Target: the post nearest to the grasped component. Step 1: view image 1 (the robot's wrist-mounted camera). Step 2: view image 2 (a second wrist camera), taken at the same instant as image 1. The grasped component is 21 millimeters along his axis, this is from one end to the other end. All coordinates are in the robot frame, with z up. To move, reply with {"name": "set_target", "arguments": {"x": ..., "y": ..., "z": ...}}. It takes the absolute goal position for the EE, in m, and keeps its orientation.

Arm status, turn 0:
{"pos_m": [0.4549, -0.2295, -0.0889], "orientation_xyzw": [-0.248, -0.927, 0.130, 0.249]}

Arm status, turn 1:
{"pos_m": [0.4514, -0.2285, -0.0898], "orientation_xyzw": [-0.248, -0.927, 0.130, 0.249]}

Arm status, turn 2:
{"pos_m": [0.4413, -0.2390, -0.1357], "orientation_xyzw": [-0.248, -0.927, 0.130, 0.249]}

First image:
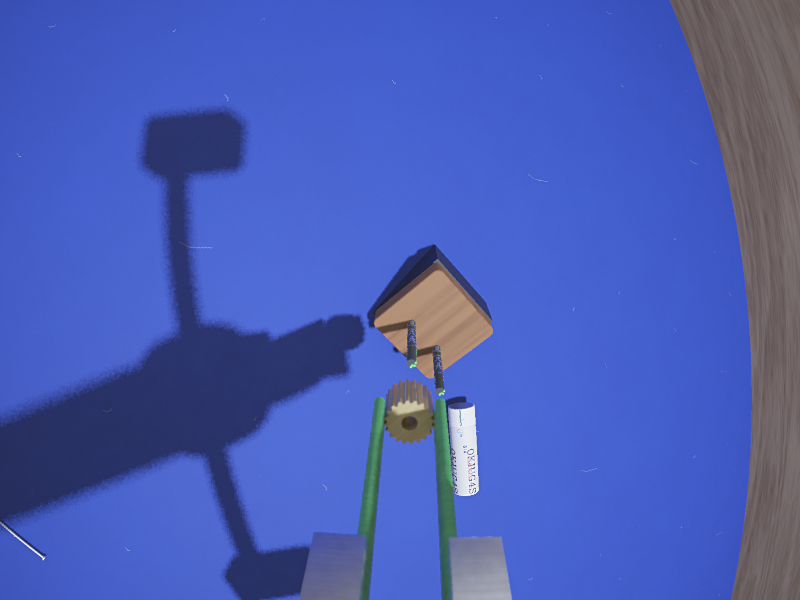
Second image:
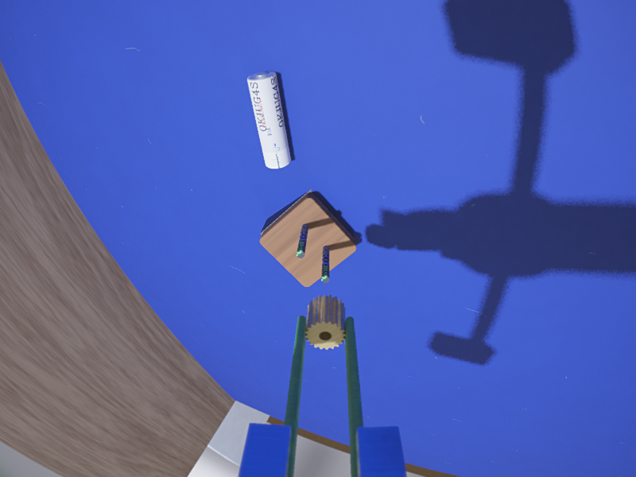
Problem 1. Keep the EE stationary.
{"name": "set_target", "arguments": {"x": 0.4413, "y": -0.2390, "z": -0.1357}}
